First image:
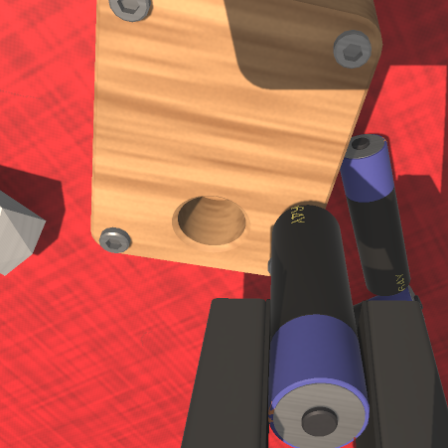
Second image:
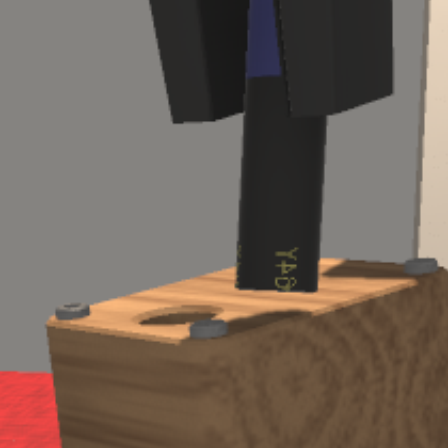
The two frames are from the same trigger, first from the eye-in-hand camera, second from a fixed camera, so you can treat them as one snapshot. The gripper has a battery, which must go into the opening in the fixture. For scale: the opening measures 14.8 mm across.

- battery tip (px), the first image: [306, 233]
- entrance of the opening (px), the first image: [211, 225]
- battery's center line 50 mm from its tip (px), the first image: [319, 418]
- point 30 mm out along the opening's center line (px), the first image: [195, 339]
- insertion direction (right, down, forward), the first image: [-0.01, -0.67, 0.74]
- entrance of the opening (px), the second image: [177, 315]
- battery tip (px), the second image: [276, 291]
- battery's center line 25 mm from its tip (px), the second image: [283, 145]
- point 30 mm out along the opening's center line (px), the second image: [160, 148]
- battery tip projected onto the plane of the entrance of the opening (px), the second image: [278, 316]
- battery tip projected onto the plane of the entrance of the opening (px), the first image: [305, 219]
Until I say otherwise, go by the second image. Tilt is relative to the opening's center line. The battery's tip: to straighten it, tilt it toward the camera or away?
Away, by 11°.
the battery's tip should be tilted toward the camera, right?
no
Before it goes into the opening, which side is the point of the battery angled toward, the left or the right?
It's angled toward the left.
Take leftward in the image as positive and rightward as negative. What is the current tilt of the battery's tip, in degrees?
8°
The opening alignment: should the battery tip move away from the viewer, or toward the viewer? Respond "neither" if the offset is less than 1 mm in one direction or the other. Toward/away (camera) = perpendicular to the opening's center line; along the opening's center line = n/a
away
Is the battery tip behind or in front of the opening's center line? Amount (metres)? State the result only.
in front, 0.0101 m
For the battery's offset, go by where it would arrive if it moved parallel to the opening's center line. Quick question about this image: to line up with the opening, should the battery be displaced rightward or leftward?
It should be displaced leftward.
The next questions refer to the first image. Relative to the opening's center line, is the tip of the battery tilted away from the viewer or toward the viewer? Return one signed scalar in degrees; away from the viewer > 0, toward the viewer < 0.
+13
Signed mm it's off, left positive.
-20.2 mm
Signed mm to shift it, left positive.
20.2 mm
